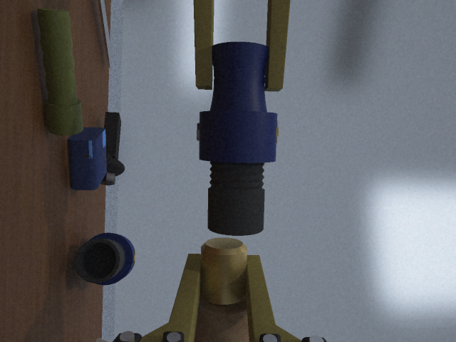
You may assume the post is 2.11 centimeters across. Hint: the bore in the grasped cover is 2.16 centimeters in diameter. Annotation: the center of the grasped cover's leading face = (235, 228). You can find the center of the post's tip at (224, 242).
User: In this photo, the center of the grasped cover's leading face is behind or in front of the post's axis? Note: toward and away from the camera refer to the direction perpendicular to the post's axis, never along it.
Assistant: behind

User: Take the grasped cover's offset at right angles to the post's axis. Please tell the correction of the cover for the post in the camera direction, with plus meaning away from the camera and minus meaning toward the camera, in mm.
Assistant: -4 mm

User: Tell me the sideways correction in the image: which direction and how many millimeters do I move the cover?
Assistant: Left, 5 mm
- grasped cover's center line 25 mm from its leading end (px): (236, 174)
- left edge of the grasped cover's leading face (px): (207, 227)
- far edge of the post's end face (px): (224, 237)
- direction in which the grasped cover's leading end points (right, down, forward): [-0.02, 0.99, 0.10]
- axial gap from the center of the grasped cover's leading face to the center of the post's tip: 6 mm
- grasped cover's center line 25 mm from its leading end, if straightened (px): (237, 174)
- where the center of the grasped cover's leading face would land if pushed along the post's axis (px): (235, 240)
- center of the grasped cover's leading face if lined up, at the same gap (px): (224, 230)
